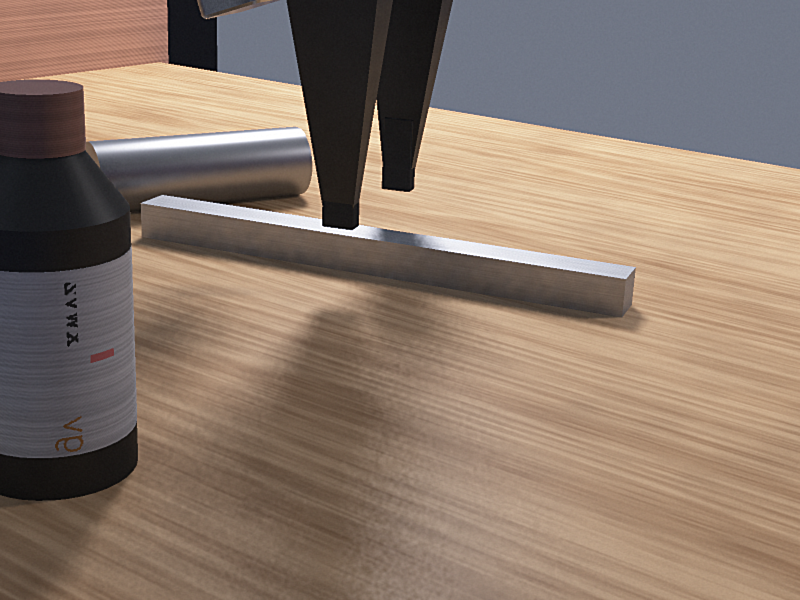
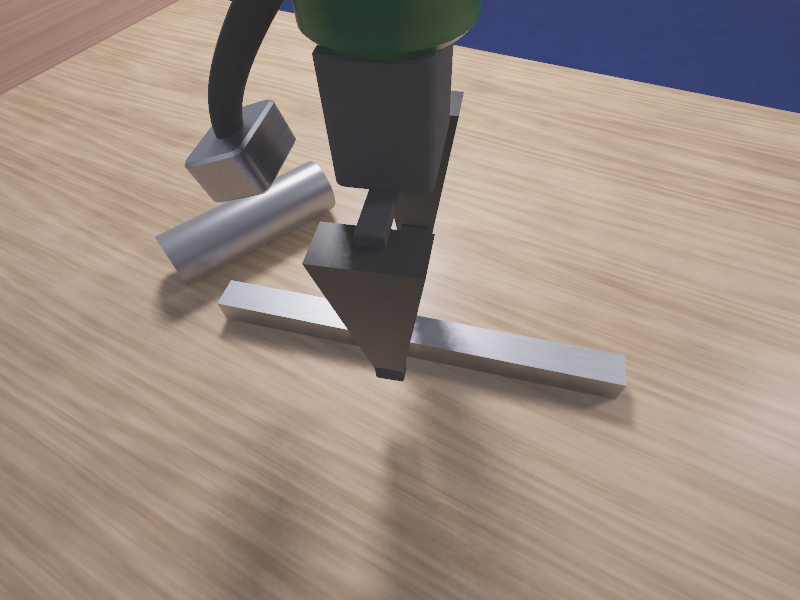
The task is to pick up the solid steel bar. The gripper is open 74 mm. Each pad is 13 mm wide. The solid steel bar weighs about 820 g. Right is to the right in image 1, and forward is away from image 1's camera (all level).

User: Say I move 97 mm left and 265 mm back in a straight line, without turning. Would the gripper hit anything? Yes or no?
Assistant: Yes
